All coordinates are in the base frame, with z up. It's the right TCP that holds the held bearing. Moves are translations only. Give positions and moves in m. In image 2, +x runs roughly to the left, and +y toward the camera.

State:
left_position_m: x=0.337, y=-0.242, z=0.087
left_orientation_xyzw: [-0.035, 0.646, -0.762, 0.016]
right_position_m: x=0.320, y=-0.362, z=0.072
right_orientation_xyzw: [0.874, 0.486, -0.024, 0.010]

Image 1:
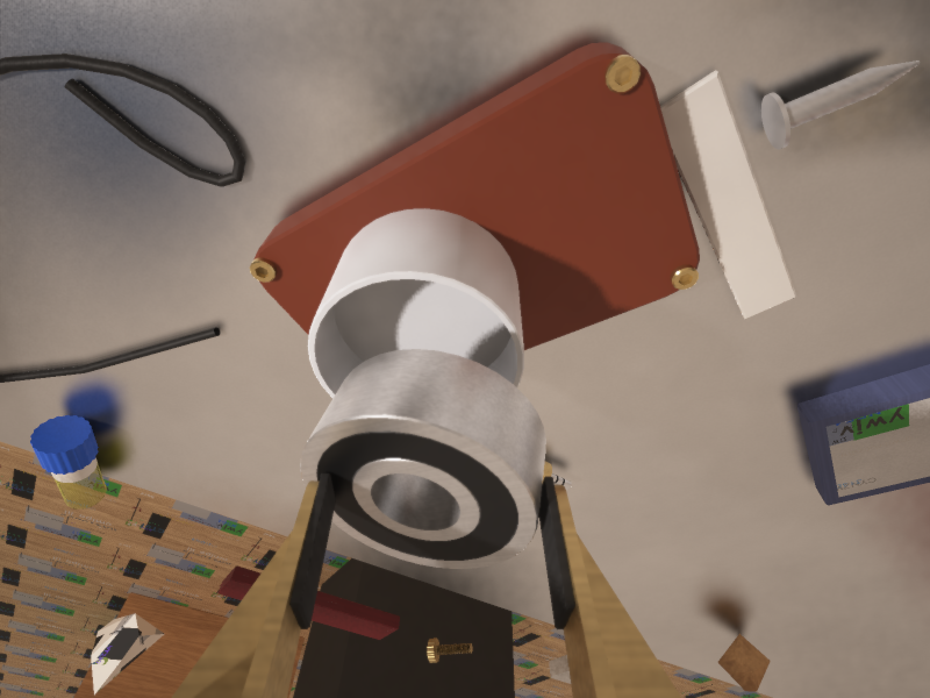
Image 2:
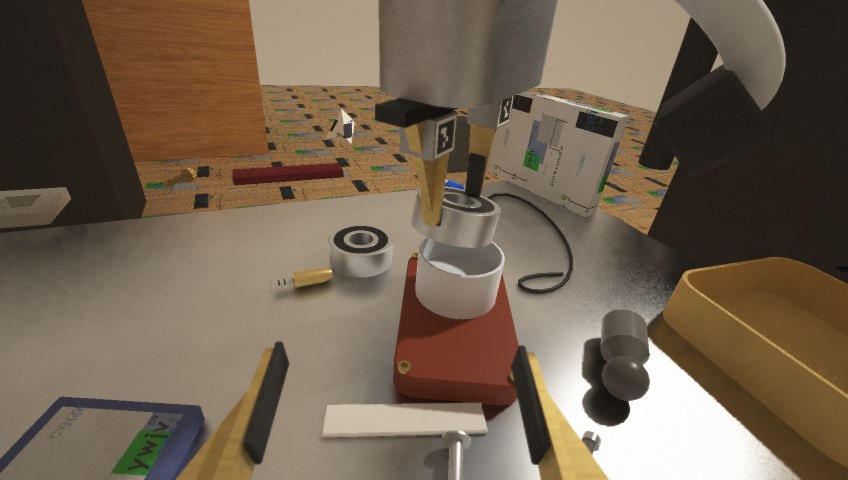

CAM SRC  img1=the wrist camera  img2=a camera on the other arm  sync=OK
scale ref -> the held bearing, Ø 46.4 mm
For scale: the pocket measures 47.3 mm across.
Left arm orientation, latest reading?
[-0.035, 0.646, -0.762, 0.016]

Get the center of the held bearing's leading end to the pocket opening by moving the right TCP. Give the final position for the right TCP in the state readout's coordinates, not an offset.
x=0.312, y=-0.365, z=0.056
